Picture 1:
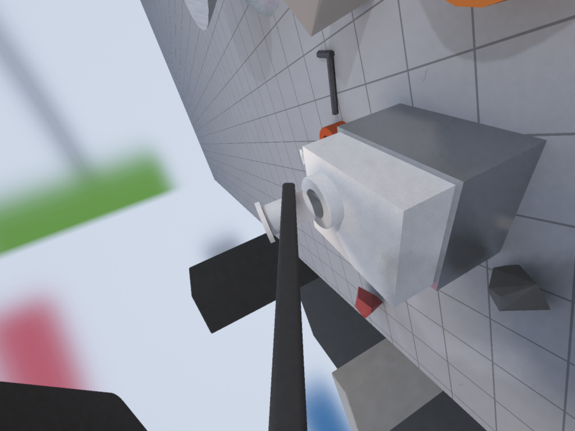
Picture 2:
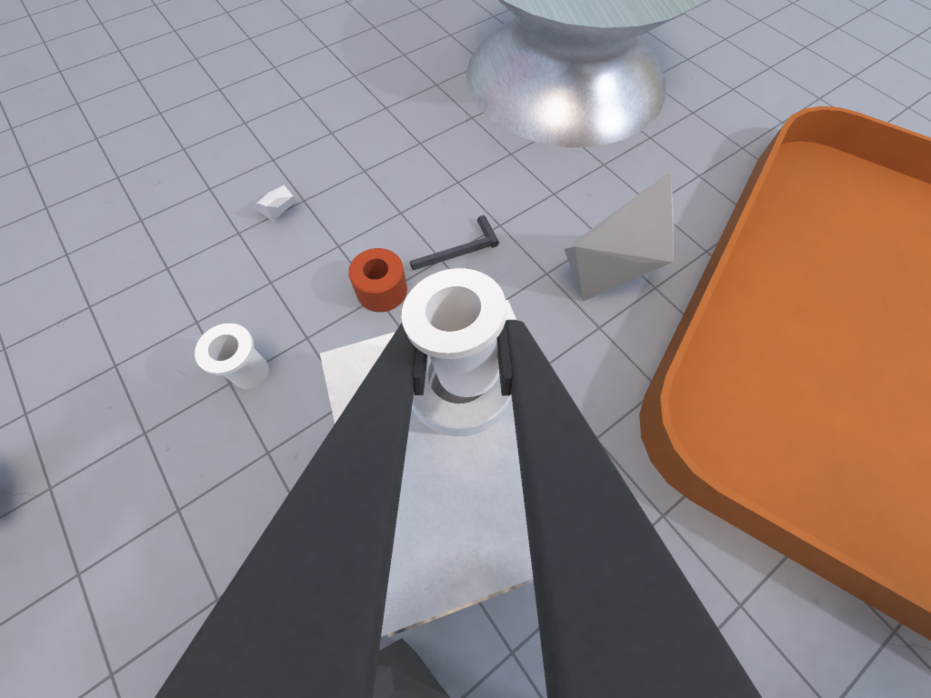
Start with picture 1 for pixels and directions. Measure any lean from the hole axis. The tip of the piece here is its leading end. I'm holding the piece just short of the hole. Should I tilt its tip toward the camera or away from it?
Away from the camera.

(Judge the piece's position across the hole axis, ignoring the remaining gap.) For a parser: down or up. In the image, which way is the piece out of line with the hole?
up

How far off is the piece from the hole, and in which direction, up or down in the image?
1 mm up

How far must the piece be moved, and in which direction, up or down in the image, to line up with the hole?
1 mm down

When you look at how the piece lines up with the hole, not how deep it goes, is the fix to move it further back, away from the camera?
Yes

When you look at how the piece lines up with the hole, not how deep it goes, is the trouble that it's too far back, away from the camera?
No
